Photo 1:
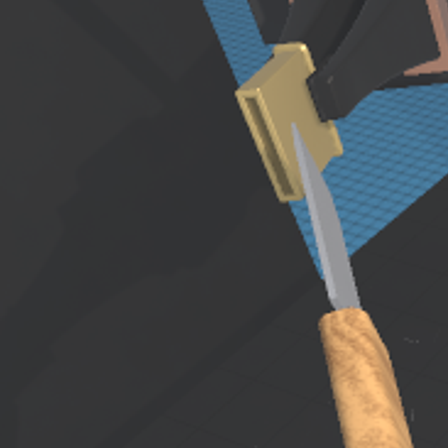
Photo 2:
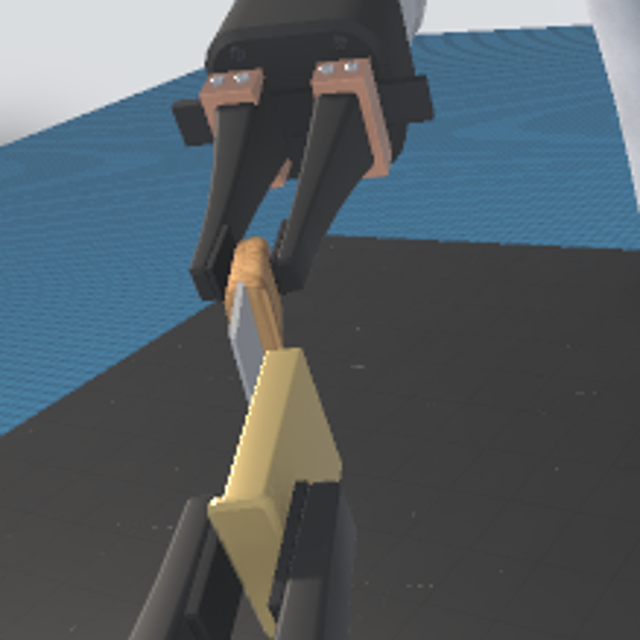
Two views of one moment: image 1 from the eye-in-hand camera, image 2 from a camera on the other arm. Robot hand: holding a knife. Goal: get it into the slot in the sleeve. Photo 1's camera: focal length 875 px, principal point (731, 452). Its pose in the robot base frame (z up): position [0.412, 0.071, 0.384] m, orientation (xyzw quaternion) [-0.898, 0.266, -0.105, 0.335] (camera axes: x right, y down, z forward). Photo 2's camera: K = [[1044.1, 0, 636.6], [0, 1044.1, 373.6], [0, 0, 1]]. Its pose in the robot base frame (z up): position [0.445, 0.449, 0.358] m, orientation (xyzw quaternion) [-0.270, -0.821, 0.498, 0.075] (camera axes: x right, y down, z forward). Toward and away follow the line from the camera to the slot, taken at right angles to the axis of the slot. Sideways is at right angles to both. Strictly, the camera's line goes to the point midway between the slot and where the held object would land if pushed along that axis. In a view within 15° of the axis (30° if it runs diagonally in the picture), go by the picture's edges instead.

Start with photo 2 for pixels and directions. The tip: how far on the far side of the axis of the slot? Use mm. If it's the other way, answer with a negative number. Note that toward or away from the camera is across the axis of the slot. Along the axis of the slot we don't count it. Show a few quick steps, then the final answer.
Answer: Photo 2: tip at (249, 398), slot at (306, 410)
Photo 1: tip at (312, 160), slot at (269, 148)
Let g be the gap along the axis, d the offset away from photo 2's camera, and s the offset to the right in photo 2
s ≈ -9.3 mm
In photo 2 it looks 0.0 mm out along the axis: 0.67 g - 0.74 d - 0.03 s = 0.0
In photo 1 it looks 7.9 mm across the axis (right is positive): 0.99 d - 0.16 s = 7.9
Solving: g = 6.7 mm, d = 6.5 mm
Answer: 6.5

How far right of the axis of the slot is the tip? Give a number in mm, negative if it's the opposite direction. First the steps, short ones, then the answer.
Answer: Tip at (249, 398), slot at (306, 410)
Gap along the axis ≈ 6.8 mm
Pushed straight in, it lands at (241, 425)
Its miss has a component of 59.0 px left
Scale that way ≈ 6.35 px/mm
Offset = 59.0 / 6.35 = 9.3 mm
Answer: -9.3

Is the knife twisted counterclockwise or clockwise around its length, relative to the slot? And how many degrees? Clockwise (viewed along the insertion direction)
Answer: 0°

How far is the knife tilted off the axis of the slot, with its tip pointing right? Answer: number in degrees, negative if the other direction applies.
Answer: 4

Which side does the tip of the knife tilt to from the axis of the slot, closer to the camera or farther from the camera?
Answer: Closer
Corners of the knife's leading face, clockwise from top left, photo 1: (291, 123), (294, 122), (331, 195), (328, 195)
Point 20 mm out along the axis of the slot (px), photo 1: (241, 181)
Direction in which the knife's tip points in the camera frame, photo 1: [-0.37, -0.81, 0.45]
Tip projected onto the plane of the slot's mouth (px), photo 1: (320, 150)
